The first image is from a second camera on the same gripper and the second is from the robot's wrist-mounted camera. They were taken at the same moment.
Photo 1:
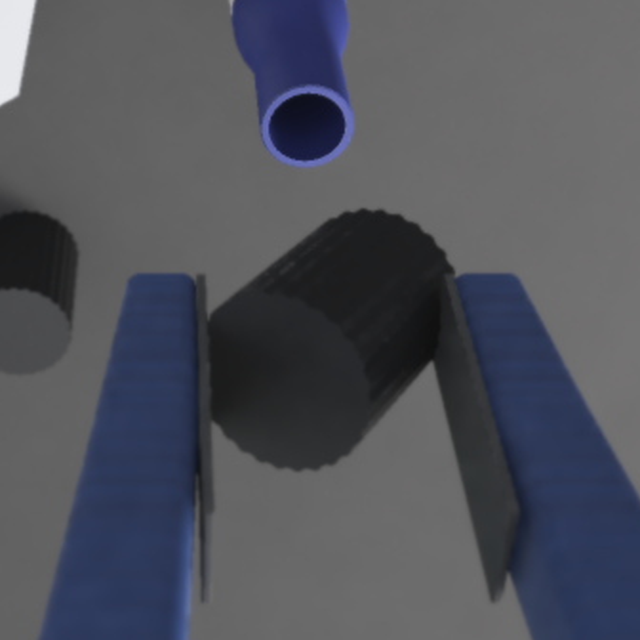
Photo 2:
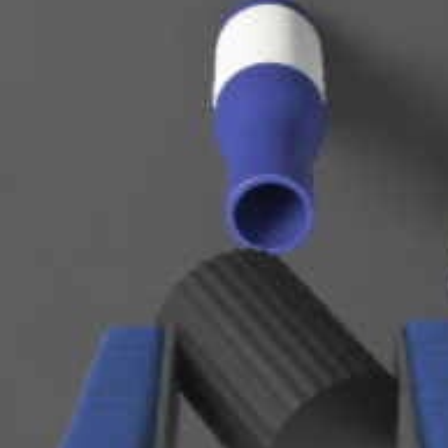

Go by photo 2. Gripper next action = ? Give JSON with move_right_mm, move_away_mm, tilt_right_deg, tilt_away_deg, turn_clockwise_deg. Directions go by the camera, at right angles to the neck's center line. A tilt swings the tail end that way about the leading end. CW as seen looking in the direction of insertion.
{"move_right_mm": 4.8, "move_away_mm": 2.2, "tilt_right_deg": -30, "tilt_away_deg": -10, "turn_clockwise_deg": 0}
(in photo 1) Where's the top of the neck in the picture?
x=306, y=127
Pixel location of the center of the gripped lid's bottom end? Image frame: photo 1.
x=377, y=290
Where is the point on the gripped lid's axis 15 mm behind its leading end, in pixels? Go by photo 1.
x=312, y=352
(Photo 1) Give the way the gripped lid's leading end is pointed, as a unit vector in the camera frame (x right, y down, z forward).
[0.49, -0.37, 0.79]
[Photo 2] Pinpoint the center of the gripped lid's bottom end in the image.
x=224, y=316
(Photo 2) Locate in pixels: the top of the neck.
x=270, y=215
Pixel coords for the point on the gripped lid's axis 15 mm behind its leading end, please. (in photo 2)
x=300, y=404
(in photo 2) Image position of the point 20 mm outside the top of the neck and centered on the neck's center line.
x=270, y=300
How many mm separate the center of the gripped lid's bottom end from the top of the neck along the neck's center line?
27.4 mm
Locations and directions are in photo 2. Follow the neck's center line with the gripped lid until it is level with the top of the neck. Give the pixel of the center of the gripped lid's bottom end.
x=228, y=198
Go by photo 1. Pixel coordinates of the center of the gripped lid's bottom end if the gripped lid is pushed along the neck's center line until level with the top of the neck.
x=348, y=146
